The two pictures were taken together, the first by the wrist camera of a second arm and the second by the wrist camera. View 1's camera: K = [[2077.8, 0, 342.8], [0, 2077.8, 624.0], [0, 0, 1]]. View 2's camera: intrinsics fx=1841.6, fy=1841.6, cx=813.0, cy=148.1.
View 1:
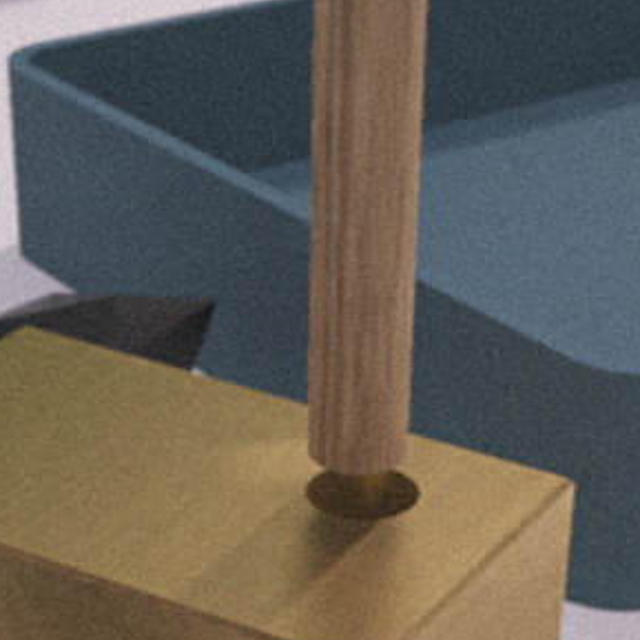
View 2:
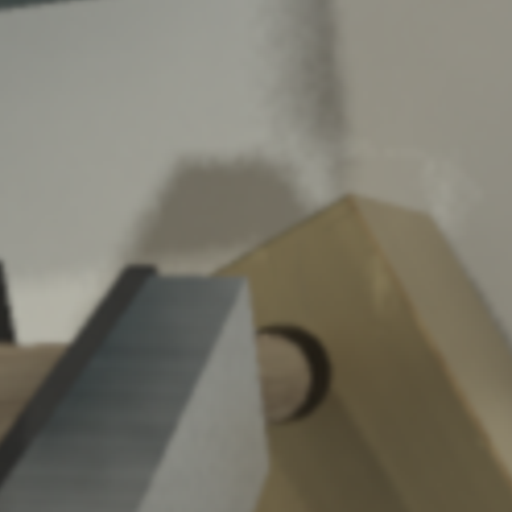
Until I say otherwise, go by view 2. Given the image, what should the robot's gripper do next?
It's lined up and straight, so push it straight in.
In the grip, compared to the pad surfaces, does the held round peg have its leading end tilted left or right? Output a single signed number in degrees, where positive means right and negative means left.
0
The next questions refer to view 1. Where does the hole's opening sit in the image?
(362, 491)
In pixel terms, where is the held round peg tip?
(357, 451)
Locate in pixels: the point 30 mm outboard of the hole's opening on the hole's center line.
(375, 60)
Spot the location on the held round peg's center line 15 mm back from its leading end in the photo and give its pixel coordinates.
(363, 243)
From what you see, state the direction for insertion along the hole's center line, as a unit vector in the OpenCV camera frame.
[-0.02, 0.84, 0.54]
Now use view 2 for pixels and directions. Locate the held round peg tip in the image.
(265, 379)
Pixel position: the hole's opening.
(281, 374)
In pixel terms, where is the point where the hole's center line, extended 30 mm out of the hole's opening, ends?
(144, 389)
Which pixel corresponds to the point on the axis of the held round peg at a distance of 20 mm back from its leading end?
(176, 389)
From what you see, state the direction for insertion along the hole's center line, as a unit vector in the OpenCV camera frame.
[0.00, 0.09, 1.00]
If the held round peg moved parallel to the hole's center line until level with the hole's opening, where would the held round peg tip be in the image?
(276, 378)
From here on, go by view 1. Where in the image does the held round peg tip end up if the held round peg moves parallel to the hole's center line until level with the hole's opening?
(356, 490)
